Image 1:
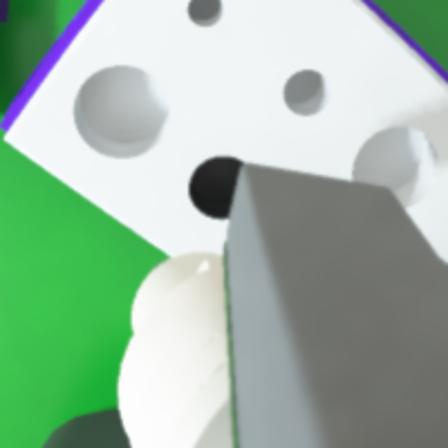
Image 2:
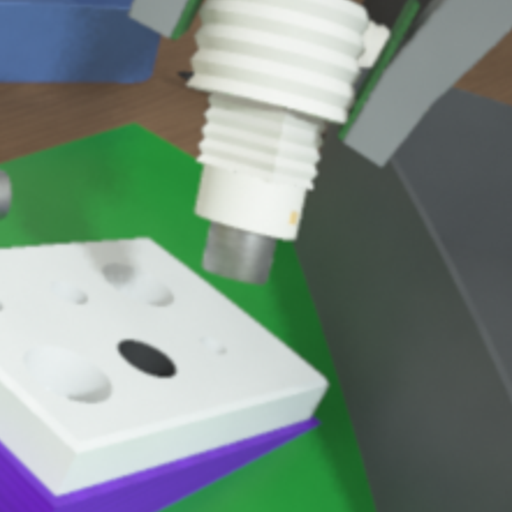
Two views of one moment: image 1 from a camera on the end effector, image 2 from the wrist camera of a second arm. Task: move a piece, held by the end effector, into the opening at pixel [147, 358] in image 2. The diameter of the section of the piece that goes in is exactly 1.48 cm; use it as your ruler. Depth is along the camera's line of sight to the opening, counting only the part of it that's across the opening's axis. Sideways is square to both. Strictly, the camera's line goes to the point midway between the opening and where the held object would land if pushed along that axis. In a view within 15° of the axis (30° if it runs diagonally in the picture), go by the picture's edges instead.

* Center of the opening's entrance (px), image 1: (222, 188)
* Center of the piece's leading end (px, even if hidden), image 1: (179, 292)
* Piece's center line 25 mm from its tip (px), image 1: (220, 345)
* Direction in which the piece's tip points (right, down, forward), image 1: [-0.36, -0.25, 0.90]
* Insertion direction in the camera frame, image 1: [-0.11, -0.43, 0.90]
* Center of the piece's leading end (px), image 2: (234, 275)
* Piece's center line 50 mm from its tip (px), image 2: (278, 49)
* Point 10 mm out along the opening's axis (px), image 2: (163, 323)
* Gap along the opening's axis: 32 mm
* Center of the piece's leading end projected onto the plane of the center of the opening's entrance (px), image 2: (176, 391)
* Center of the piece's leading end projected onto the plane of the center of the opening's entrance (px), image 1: (178, 221)
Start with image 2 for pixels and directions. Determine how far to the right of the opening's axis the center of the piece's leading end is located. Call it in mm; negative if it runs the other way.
10
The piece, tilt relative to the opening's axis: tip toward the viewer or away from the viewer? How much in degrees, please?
Toward, 13 deg
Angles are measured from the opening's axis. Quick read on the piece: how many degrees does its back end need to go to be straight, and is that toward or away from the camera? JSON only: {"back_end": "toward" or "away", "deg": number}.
{"back_end": "toward", "deg": 13}
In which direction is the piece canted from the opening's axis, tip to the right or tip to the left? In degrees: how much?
Right, 12 deg
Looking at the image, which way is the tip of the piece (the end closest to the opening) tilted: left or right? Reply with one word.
right
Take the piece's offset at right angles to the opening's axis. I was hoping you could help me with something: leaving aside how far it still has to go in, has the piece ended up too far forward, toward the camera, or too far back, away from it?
forward
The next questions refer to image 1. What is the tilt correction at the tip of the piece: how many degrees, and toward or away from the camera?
9° toward the camera
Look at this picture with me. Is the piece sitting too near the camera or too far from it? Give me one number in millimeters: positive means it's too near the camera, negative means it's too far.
-7 mm
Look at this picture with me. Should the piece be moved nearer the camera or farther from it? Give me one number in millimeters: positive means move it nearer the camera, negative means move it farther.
+7 mm
